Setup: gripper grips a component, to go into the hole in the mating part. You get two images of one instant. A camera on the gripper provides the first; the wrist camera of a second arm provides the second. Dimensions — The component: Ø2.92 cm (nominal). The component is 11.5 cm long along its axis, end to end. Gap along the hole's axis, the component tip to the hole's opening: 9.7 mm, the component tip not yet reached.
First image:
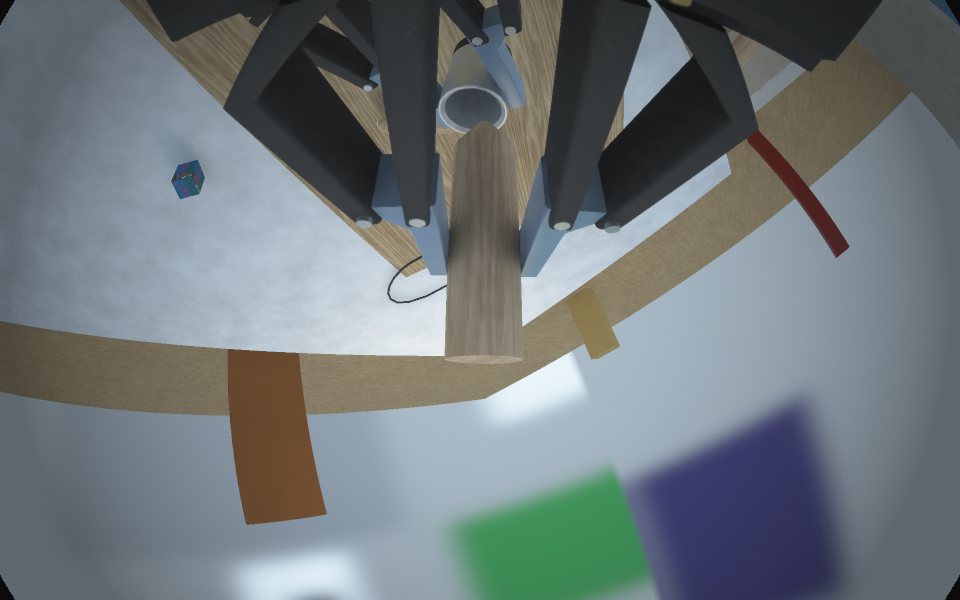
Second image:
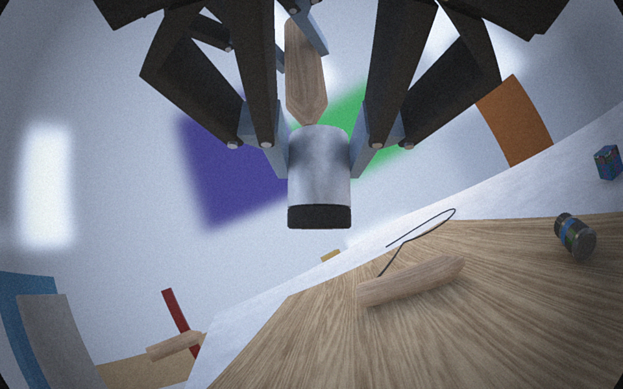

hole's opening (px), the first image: [472, 112]
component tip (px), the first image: [484, 126]
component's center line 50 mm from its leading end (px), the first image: [484, 207]
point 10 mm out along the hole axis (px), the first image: [470, 125]
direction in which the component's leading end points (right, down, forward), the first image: [0.01, -0.96, 0.28]
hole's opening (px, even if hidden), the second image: [318, 137]
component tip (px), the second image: [308, 126]
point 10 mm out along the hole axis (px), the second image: [318, 123]
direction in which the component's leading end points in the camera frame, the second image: [0.08, 0.97, -0.22]
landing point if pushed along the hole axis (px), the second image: [308, 139]
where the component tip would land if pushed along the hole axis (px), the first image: [486, 113]
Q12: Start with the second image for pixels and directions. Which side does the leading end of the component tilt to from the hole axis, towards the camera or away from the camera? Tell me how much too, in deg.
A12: towards, 3°
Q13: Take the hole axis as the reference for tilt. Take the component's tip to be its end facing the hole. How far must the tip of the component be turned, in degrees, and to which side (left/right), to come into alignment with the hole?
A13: 5 degrees, left
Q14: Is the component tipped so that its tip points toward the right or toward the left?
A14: Its tip points toward the right.
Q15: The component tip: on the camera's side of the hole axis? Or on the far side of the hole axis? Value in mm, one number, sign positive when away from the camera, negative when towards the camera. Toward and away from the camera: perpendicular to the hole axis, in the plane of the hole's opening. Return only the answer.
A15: 3
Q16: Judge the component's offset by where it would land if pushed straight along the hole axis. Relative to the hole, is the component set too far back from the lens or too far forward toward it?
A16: Too far back from the lens, 3 mm.
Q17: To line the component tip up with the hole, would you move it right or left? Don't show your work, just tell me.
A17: right
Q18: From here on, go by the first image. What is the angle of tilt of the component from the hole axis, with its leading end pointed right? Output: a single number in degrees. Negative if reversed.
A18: -5
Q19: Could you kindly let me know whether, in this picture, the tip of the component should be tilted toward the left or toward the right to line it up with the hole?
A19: The tip should be tilted toward the right.
